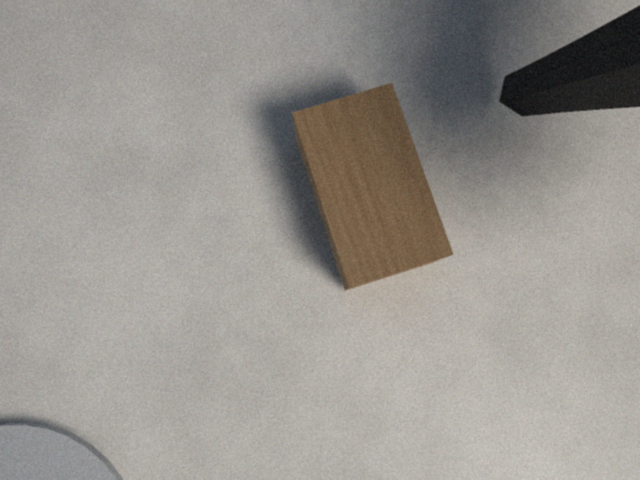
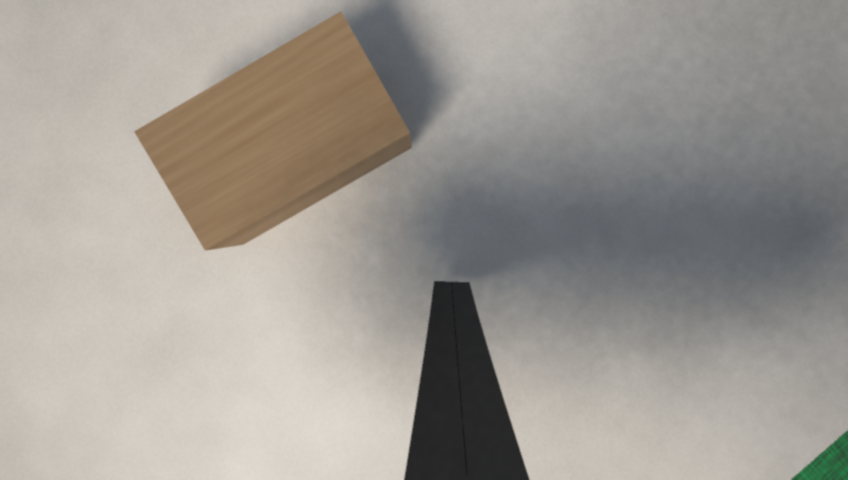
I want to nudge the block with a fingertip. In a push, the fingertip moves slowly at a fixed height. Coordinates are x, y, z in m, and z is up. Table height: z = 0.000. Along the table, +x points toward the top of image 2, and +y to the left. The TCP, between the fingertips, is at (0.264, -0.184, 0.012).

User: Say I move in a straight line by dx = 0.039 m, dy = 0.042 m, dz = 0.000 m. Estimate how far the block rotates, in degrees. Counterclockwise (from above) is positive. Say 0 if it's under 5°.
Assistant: 0
